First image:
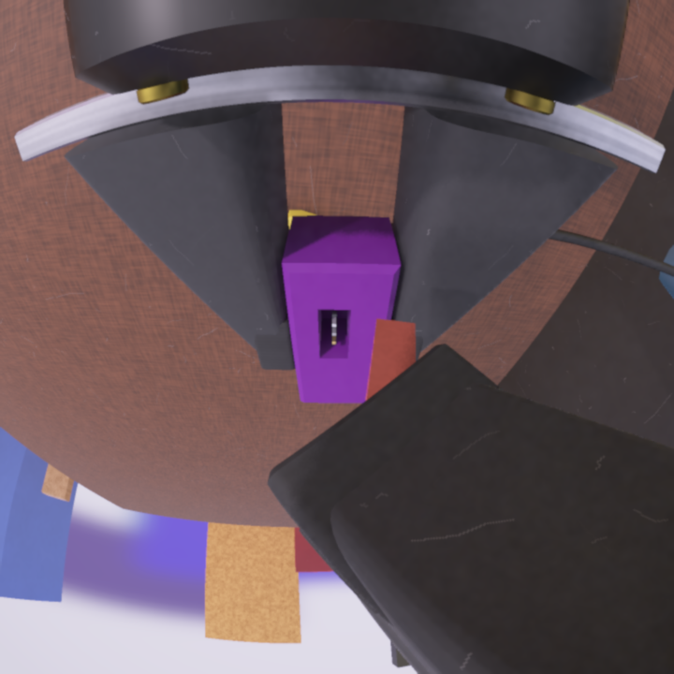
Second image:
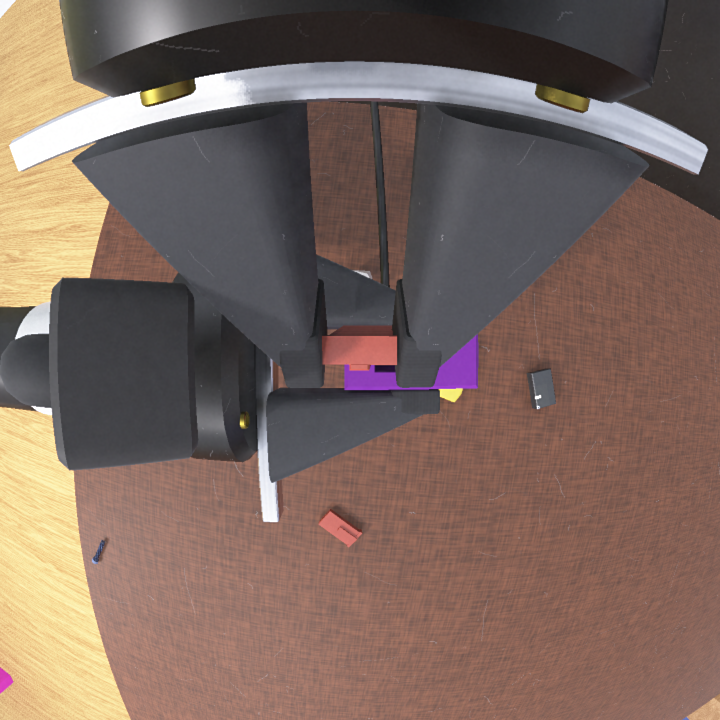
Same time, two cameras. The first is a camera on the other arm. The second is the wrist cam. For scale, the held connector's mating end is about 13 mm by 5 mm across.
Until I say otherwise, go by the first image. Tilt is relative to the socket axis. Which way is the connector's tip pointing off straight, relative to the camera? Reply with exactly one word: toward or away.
away
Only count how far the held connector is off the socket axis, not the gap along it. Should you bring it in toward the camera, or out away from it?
Out away from it
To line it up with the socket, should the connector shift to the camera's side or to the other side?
the other side
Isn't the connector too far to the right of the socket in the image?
Yes
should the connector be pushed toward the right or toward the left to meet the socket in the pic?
toward the left
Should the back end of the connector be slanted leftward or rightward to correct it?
It should be slanted rightward.
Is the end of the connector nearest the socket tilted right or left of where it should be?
right
